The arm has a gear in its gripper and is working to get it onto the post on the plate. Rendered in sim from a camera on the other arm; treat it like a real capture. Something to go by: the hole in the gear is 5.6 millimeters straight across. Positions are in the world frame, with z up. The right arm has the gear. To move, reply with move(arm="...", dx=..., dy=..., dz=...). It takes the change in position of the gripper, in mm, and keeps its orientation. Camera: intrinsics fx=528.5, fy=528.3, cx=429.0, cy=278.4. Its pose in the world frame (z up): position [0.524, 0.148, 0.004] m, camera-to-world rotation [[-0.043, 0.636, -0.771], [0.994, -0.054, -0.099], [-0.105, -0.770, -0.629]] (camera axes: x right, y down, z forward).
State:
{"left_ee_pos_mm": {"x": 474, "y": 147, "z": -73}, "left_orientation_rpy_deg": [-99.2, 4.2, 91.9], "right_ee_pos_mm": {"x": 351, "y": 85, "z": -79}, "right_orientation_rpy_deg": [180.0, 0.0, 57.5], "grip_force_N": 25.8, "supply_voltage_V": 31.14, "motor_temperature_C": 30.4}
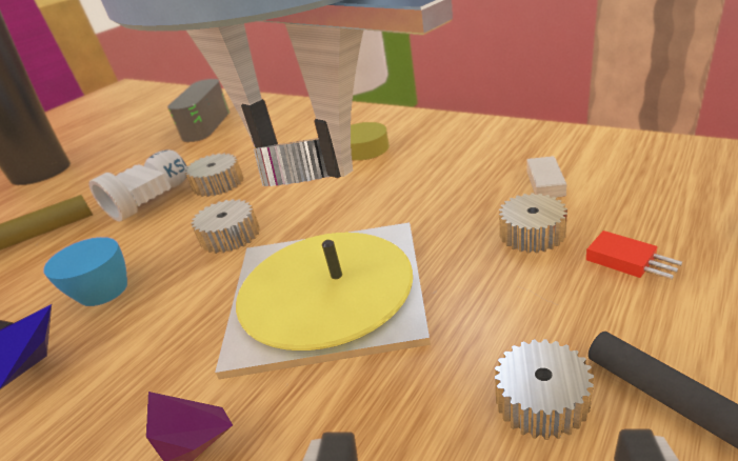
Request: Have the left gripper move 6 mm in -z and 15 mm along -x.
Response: move(arm="left", dx=-15, dy=0, dz=-6)
